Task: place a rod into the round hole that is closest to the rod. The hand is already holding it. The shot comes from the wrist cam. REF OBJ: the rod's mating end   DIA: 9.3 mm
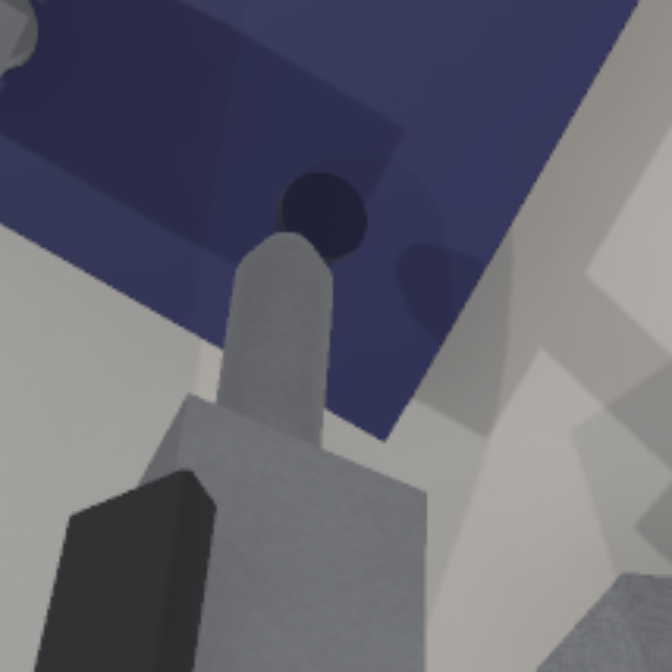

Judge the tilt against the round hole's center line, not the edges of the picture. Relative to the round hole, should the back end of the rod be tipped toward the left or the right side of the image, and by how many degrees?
Toward the left side, 7.2 degrees

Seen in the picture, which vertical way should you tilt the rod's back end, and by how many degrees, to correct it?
Up, 18.6°

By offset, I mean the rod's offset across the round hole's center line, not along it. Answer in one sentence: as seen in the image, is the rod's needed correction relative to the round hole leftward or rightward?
Its needed correction is leftward.
